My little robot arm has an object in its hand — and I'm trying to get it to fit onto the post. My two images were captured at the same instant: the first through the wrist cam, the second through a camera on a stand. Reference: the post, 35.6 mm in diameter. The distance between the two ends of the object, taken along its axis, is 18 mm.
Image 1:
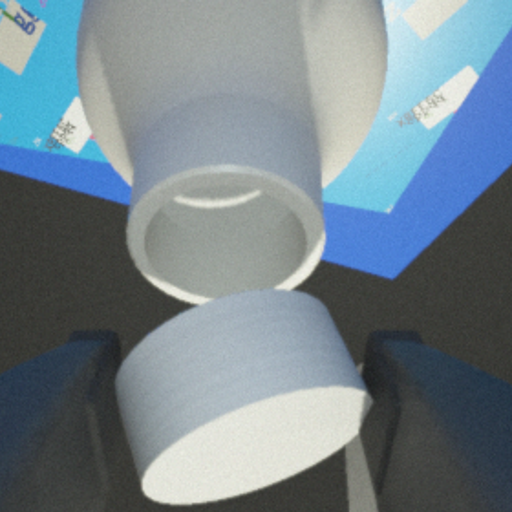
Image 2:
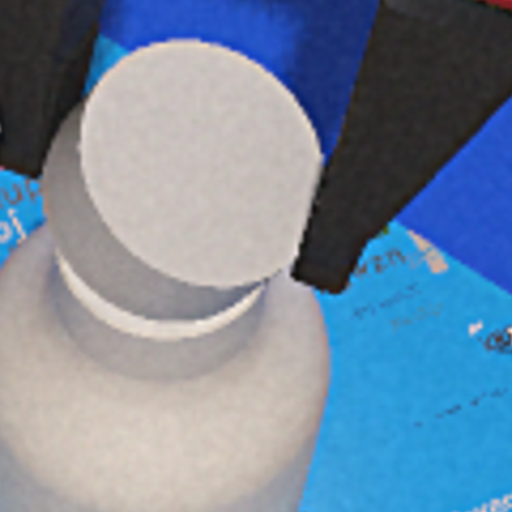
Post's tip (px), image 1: x=224, y=250
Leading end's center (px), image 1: x=223, y=365
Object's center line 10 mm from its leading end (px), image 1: x=243, y=413
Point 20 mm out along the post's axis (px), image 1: x=222, y=344
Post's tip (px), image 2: x=164, y=239
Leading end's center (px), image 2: x=160, y=202
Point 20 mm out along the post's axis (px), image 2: x=171, y=177
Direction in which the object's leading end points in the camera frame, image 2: [-0.31, 0.36, 0.88]
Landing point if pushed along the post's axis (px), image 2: x=153, y=266
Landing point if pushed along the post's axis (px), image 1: x=226, y=269

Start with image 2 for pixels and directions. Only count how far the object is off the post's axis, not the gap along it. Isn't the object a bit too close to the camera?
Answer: Yes

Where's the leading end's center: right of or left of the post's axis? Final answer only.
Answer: Left

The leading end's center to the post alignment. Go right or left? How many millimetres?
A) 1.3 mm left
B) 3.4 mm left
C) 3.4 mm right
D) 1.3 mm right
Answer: D

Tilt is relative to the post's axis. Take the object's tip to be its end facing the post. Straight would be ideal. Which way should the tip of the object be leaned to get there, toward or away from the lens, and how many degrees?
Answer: Toward the lens, 6.2°

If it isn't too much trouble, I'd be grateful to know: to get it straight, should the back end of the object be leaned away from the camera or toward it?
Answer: Away

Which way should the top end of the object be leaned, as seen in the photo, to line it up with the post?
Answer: Left

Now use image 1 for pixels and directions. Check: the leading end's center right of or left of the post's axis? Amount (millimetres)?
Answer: 0.4 mm right
